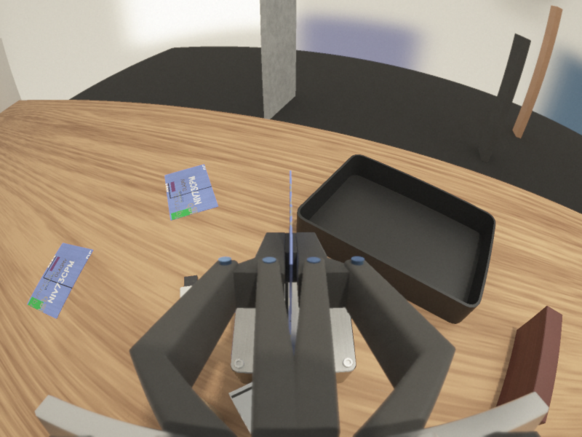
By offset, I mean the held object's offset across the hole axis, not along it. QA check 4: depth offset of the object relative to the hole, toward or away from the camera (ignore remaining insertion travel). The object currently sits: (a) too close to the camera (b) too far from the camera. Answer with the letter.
b
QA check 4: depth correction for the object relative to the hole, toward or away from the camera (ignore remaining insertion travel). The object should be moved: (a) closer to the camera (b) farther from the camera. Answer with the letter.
a
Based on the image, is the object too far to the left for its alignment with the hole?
No
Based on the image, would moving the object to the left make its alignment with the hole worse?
No
